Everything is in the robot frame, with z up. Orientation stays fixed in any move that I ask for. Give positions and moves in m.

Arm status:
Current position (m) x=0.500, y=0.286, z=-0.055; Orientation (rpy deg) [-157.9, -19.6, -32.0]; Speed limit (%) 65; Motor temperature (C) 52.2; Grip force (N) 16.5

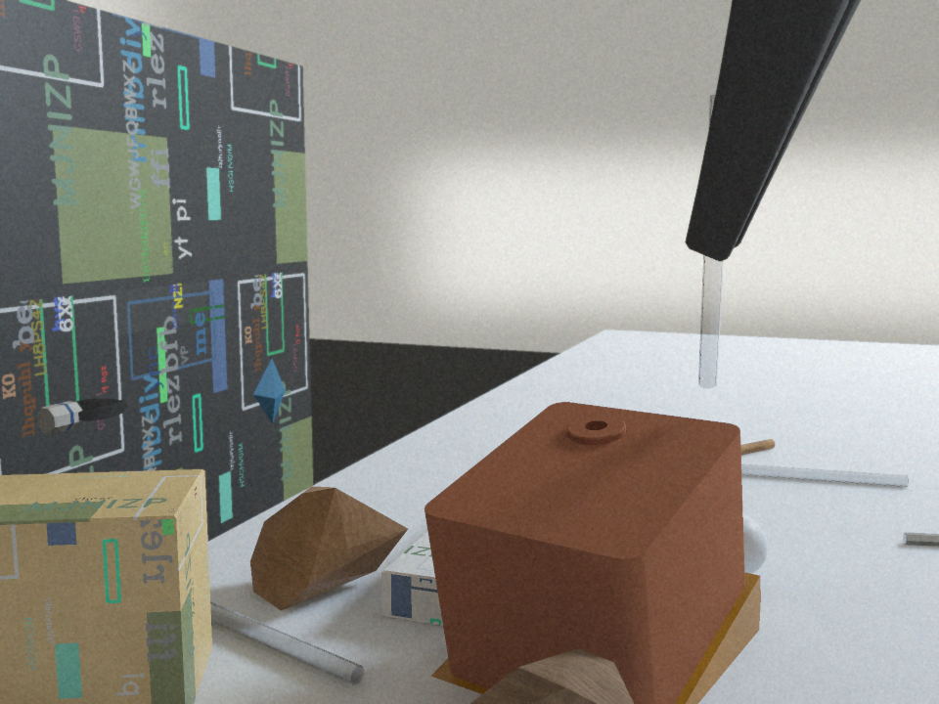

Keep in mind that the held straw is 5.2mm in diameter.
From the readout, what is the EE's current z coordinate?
-0.055 m
